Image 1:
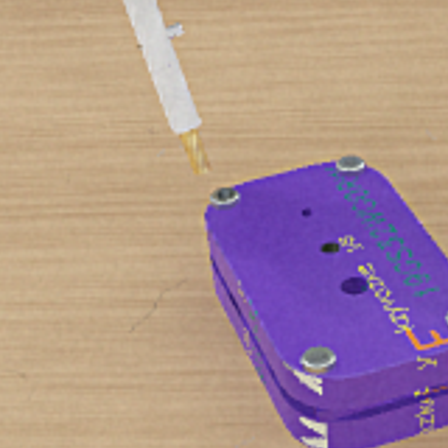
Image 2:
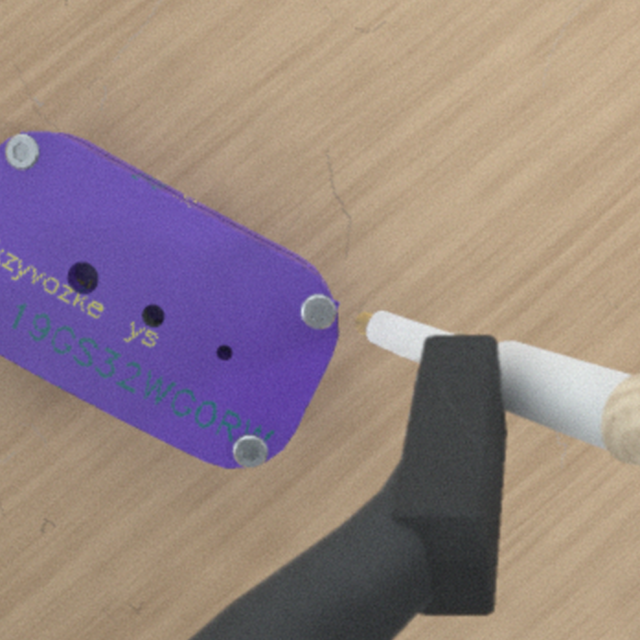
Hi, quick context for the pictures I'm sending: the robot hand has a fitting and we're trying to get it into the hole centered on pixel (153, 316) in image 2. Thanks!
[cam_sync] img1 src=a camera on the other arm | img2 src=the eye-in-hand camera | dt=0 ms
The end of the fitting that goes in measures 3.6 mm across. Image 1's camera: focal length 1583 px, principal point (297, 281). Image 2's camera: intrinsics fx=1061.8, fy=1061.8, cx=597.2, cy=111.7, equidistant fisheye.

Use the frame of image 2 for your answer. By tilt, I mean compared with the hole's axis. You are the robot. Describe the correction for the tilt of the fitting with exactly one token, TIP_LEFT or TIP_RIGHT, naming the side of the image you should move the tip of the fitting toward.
TIP_RIGHT
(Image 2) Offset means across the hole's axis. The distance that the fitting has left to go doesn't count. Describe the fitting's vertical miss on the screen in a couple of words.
Too far down
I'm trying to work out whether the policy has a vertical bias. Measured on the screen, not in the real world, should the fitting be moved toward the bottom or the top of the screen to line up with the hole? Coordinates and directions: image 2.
Top
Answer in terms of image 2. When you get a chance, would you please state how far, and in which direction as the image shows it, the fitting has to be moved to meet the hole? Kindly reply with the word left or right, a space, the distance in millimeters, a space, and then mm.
left 34.5 mm
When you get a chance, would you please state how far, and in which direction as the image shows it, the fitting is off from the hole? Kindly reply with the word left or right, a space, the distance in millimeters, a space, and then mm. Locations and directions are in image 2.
right 34.5 mm
